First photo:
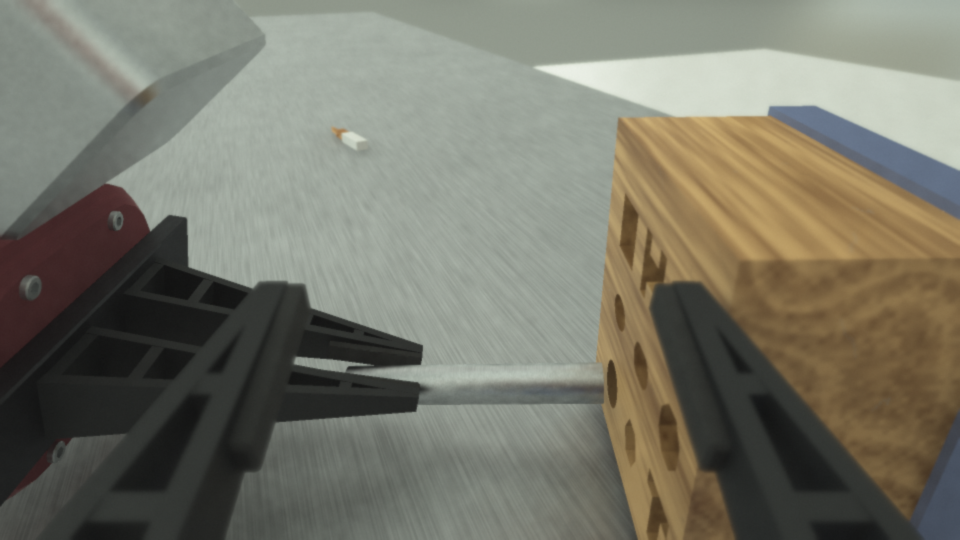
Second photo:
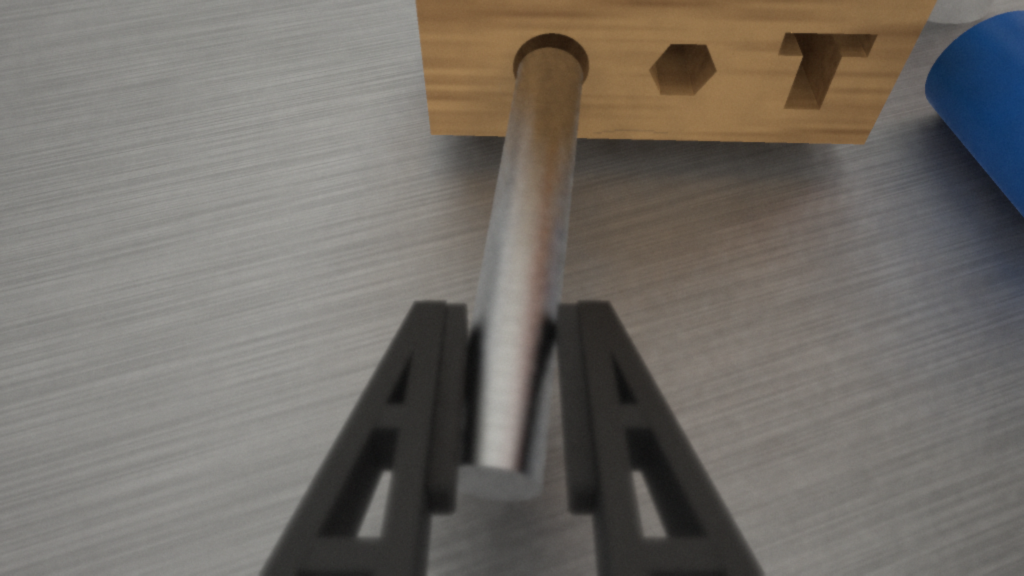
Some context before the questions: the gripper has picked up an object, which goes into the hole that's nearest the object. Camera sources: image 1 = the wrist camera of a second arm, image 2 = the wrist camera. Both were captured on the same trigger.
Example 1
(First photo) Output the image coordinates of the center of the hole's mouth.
(611, 383)
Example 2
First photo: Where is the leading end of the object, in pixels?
(602, 382)
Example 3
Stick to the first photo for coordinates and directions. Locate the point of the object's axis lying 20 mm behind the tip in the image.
(521, 383)
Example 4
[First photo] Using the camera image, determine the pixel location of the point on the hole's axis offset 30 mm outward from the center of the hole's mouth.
(490, 385)
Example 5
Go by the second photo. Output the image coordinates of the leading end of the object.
(550, 75)
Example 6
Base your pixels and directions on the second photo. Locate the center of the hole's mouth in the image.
(550, 67)
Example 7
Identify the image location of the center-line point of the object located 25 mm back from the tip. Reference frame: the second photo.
(533, 195)
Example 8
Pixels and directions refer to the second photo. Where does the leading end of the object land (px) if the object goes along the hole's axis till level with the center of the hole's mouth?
(550, 66)
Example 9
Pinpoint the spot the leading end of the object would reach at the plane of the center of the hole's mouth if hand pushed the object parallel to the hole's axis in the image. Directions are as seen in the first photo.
(611, 382)
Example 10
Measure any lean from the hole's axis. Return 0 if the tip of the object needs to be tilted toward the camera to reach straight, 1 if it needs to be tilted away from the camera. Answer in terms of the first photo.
1
